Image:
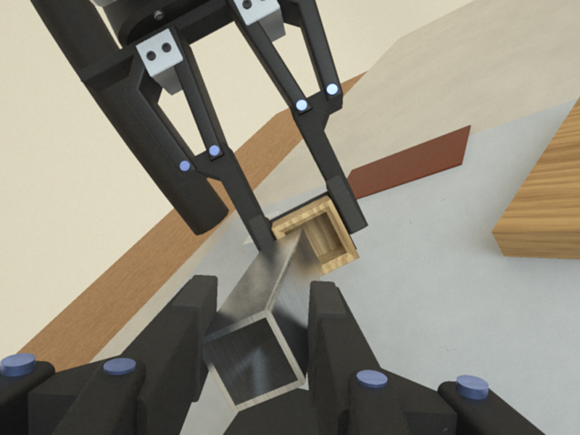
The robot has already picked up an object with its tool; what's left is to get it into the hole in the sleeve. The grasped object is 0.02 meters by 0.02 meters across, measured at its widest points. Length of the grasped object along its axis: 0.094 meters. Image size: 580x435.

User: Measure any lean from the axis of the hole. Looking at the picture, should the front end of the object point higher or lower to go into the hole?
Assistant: lower

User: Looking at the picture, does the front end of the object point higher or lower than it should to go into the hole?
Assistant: higher

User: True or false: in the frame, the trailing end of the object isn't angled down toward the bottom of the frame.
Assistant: False

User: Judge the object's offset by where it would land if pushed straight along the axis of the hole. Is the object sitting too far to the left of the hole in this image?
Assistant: Yes

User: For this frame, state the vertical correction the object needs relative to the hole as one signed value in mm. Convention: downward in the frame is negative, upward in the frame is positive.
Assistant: +5.8 mm

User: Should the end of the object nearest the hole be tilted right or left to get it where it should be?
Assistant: left

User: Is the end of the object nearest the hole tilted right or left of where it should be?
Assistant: right

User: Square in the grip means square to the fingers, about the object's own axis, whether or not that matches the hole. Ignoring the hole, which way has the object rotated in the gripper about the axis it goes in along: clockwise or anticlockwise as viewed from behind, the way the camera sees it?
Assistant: anticlockwise

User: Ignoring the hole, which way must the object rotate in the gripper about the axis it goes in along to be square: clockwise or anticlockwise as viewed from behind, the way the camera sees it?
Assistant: clockwise

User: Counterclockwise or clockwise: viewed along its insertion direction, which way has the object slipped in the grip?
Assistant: It has slipped counterclockwise in the grip.
